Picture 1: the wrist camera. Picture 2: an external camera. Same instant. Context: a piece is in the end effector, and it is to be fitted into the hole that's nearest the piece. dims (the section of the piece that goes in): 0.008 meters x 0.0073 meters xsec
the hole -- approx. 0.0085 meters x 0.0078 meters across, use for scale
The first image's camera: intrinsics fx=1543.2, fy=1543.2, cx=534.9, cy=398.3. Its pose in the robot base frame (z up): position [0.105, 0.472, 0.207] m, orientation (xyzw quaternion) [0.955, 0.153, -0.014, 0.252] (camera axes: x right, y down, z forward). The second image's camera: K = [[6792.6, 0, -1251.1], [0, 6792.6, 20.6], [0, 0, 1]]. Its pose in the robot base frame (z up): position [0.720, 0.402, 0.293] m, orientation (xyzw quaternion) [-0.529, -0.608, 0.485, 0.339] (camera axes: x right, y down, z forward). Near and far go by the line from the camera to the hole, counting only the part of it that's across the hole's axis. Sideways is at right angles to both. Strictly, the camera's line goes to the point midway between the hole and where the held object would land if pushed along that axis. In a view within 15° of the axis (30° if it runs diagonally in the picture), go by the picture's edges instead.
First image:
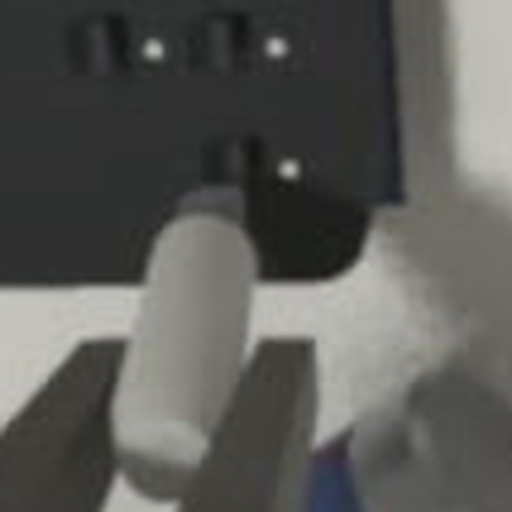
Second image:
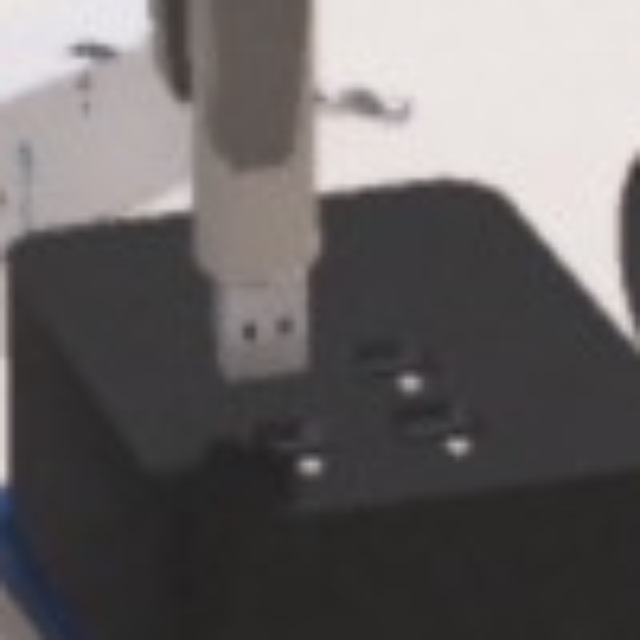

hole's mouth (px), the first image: [234, 169]
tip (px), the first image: [214, 218]
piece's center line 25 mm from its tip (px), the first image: [194, 316]
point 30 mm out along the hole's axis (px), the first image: [184, 268]
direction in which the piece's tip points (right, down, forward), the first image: [-0.10, -0.51, 0.85]
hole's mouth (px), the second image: [289, 439]
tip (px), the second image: [257, 358]
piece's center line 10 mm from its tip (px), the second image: [256, 273]
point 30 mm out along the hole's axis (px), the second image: [288, 167]
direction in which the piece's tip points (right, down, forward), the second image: [0.12, 0.87, 0.49]
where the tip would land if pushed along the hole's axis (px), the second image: [258, 437]
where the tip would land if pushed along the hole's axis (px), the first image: [227, 191]
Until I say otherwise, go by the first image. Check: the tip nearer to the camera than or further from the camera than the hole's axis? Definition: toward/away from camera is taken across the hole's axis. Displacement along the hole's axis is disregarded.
further
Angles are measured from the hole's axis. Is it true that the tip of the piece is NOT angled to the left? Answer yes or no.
no
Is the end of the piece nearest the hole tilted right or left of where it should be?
left
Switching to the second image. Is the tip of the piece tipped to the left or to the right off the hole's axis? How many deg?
1° right
